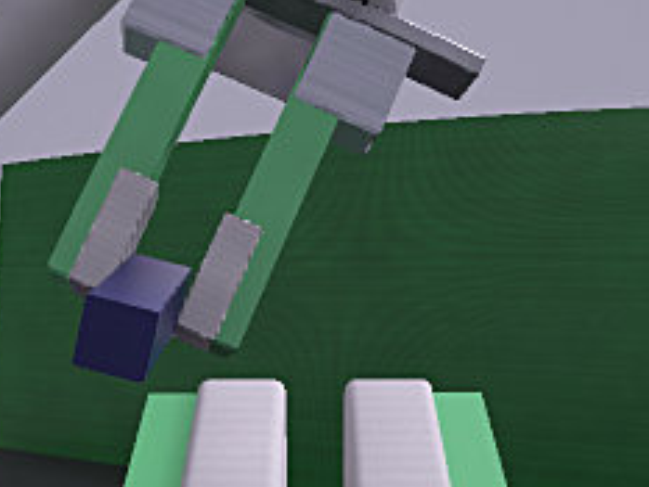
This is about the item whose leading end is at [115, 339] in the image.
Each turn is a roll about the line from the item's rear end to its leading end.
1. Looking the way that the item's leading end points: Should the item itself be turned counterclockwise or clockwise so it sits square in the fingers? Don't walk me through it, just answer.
counterclockwise
